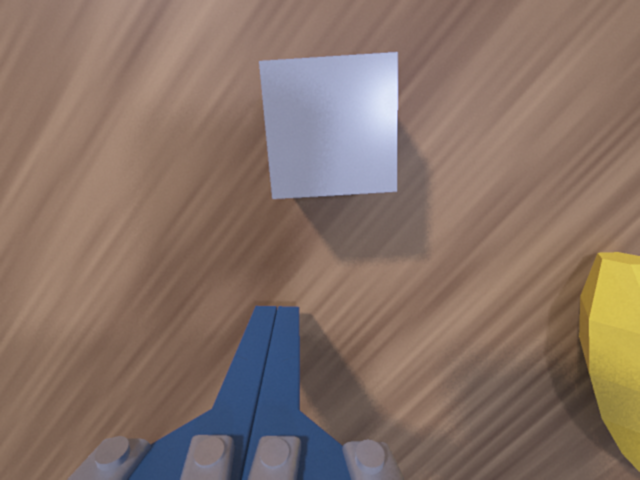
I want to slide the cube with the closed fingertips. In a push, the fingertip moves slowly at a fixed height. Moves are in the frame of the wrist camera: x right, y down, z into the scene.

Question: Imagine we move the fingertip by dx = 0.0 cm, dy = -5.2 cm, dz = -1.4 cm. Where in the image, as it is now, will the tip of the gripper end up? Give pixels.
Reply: [271, 128]

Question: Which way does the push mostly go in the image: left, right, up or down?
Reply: up

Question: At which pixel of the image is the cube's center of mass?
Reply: [329, 133]

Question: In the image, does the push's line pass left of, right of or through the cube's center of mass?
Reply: Left of it

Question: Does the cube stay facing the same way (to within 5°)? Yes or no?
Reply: No

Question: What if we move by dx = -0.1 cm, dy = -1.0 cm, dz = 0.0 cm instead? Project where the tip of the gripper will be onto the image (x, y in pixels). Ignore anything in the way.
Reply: [275, 287]

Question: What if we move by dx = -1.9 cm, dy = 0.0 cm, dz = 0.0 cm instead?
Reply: [215, 320]

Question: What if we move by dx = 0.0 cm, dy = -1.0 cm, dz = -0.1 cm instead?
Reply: [277, 288]

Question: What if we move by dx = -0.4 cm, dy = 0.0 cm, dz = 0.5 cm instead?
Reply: [268, 316]

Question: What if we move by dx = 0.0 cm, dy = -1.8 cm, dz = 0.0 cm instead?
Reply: [277, 261]
